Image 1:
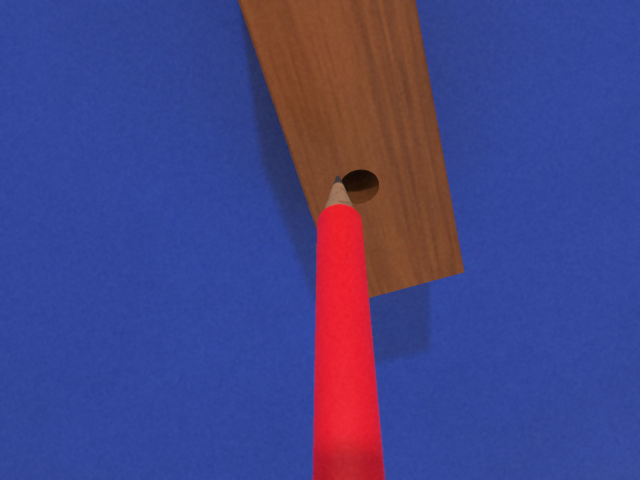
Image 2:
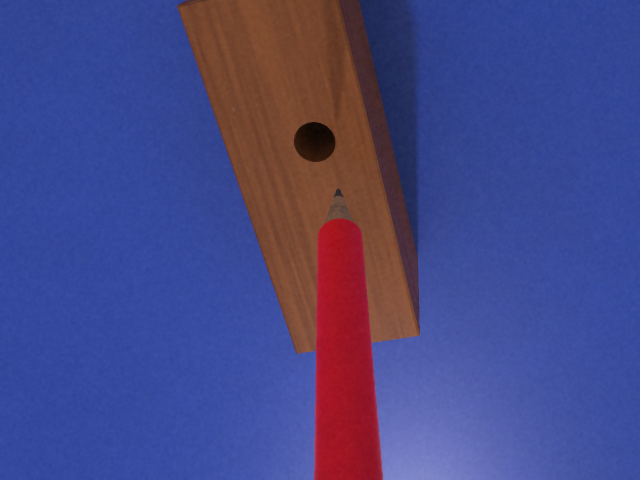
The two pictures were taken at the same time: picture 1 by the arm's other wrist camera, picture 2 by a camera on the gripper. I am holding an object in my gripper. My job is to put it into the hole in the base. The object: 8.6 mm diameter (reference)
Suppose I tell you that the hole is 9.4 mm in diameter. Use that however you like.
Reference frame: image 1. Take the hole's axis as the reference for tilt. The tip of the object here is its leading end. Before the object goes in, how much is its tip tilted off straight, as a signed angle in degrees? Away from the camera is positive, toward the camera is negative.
+5.7°
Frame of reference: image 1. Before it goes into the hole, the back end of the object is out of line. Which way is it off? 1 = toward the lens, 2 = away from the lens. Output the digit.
1
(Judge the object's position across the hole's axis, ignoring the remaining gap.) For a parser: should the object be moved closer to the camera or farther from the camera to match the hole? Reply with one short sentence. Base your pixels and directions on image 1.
It should be moved farther from the camera.
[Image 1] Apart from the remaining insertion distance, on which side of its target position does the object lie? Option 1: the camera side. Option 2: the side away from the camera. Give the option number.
1
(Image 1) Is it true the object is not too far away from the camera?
Yes
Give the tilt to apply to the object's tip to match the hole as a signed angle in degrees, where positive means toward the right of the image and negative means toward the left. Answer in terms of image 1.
-5.0°
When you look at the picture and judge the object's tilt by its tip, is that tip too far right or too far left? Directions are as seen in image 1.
The tip is too far right.
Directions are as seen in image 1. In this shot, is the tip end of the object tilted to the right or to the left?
It's tilted to the right.
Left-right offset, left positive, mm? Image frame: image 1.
4 mm
